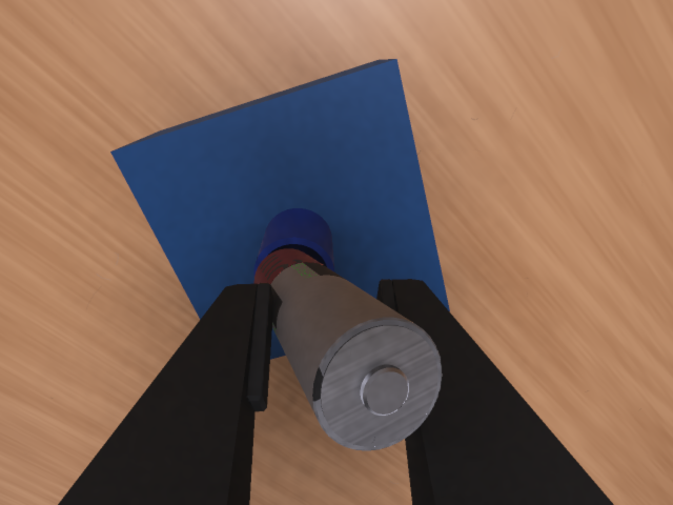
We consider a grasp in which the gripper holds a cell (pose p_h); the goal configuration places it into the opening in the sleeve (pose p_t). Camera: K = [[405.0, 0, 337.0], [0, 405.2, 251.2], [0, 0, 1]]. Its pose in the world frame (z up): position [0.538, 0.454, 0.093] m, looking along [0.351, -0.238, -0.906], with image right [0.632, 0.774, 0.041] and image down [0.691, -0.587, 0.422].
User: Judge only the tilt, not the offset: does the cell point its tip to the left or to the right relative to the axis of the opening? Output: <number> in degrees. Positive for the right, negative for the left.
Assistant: -12.9
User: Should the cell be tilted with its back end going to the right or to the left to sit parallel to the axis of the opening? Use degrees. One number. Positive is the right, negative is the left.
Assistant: -12.9
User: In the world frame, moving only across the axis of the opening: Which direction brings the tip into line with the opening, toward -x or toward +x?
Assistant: +x
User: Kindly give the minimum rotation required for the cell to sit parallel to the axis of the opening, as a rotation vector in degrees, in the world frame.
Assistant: [22, 2, 0]
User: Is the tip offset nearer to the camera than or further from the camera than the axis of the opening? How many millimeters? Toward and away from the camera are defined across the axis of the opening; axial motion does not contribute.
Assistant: nearer, 0.1 mm
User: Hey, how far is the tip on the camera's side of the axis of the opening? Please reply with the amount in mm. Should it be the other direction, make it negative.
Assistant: 0.1
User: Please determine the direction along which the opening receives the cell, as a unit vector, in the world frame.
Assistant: [0.00, 0.00, -1.00]
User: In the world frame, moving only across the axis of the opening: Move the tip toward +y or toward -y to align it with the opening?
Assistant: +y
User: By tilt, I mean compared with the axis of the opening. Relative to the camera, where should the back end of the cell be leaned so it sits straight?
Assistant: Away from the camera
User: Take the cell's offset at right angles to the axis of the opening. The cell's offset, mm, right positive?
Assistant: -1.4 mm
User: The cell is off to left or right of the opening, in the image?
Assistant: Left
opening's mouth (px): [294, 274]
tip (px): [287, 280]
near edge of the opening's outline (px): [298, 244]
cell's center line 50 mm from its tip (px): [382, 387]
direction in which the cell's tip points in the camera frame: [-0.31, -0.15, 0.94]
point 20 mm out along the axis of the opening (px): [288, 327]
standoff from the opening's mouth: 3.5 mm
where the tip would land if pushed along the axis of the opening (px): [288, 273]
